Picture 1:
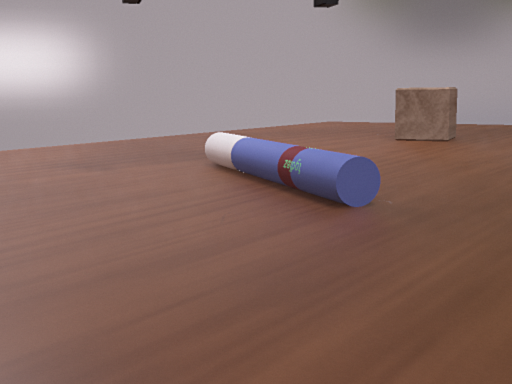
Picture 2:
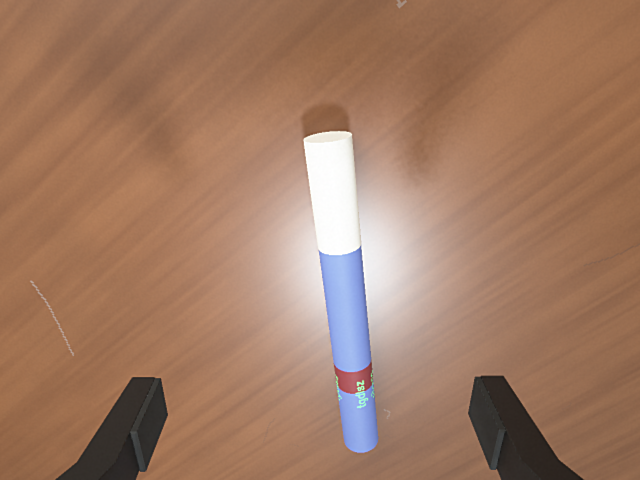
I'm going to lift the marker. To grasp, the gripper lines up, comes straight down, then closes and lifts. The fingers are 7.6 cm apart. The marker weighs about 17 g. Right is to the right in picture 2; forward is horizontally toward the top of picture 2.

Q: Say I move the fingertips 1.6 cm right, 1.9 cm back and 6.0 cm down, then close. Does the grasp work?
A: No

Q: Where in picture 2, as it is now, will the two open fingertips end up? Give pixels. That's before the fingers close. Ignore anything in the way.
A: [261, 320] and [457, 320]
